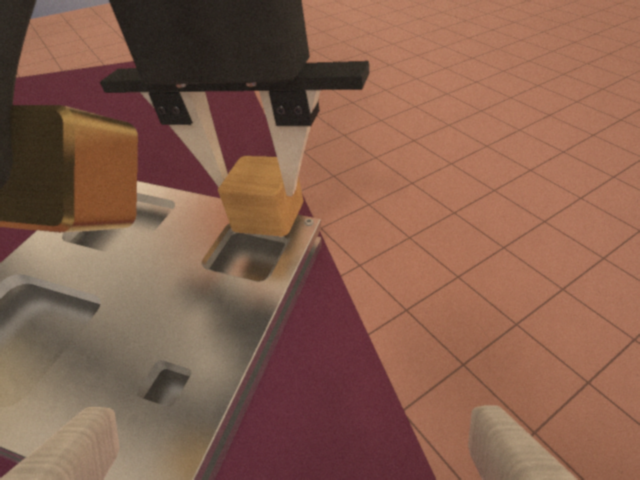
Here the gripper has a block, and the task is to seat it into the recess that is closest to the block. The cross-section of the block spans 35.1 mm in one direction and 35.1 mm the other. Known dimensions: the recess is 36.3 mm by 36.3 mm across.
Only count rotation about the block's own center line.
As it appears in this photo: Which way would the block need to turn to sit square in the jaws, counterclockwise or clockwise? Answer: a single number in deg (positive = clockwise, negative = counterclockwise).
0

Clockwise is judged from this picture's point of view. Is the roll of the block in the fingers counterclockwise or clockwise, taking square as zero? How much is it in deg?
0°
